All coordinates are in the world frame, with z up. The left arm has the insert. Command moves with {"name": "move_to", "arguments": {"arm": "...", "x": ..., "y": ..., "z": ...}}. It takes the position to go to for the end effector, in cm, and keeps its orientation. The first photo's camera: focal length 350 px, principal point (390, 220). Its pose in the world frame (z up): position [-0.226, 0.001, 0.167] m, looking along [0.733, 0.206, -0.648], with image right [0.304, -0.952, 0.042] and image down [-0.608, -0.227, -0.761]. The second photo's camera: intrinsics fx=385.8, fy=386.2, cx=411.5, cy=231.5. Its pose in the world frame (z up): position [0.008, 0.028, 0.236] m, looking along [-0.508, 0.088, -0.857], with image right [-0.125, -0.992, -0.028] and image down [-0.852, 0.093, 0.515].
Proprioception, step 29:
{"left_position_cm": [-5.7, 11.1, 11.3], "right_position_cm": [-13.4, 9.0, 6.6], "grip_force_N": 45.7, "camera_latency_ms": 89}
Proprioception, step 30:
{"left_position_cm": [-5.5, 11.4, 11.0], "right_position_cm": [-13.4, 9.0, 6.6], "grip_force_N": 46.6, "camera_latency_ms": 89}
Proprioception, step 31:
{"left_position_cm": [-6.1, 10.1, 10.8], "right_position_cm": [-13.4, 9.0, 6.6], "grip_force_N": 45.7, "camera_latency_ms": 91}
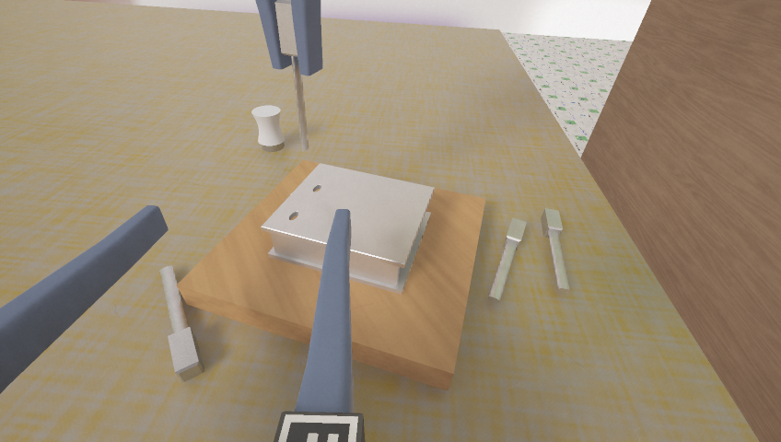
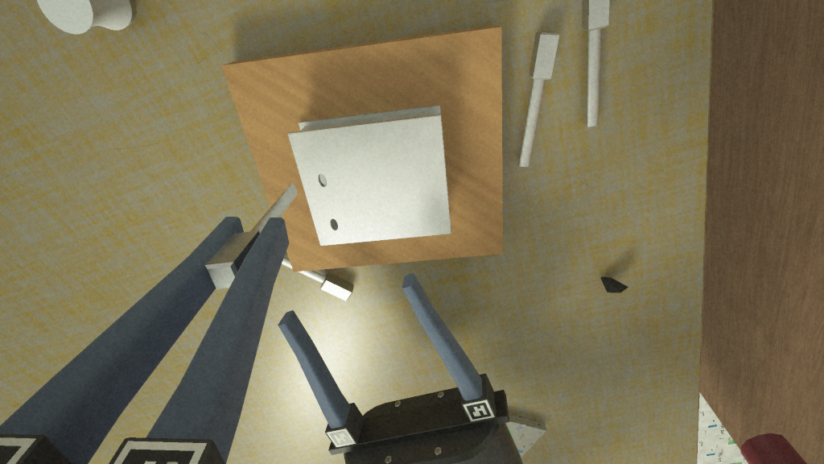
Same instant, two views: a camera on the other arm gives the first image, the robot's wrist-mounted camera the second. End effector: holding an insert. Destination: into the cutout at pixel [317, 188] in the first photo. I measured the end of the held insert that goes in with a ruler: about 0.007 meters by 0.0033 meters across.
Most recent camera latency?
91 ms
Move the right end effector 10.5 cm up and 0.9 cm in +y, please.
{"name": "move_to", "arguments": {"arm": "right", "x": -13.4, "y": 9.9, "z": 17.1}}
